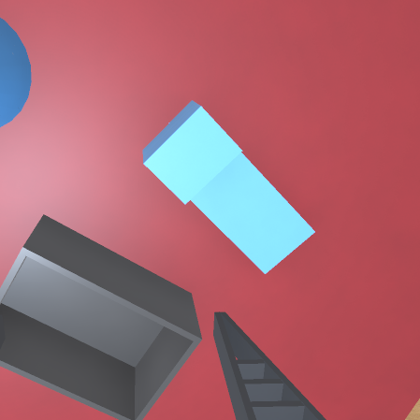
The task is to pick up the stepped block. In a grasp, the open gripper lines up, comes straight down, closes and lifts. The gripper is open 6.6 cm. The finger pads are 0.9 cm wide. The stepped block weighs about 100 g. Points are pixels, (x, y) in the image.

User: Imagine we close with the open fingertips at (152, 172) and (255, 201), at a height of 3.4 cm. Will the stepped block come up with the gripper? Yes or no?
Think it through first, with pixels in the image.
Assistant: Way in: a finger hits the stepped block at (149, 167).
Answer: No
